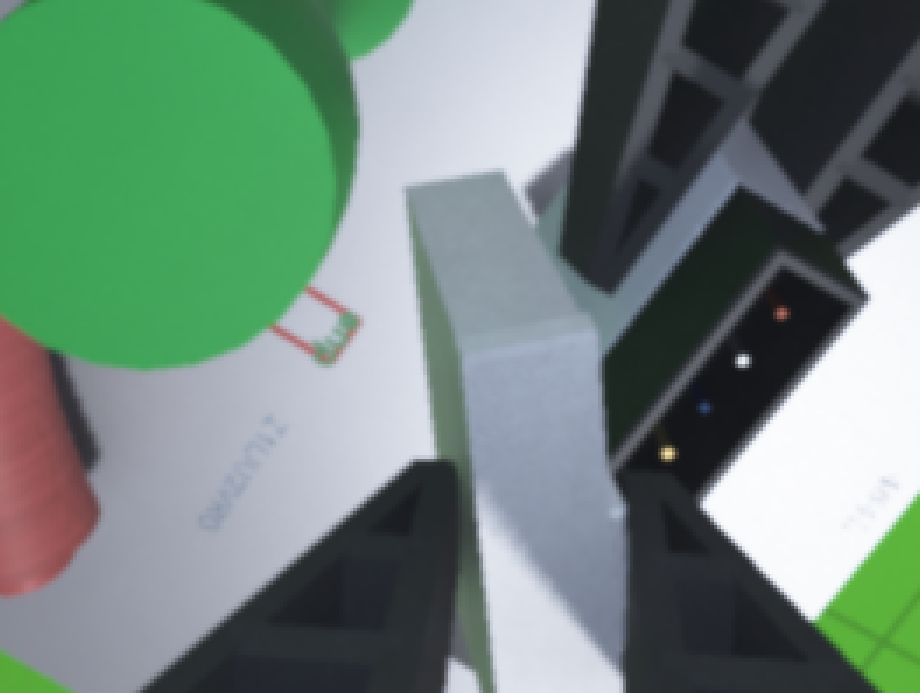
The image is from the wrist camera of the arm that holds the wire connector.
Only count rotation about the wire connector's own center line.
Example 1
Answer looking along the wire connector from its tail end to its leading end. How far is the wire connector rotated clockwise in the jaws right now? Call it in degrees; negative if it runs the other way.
-6
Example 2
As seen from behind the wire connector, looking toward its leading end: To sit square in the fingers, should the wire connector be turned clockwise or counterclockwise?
clockwise
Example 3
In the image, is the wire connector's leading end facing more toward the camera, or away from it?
away
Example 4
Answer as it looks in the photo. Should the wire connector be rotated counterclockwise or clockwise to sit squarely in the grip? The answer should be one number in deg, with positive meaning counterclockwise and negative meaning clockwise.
-6
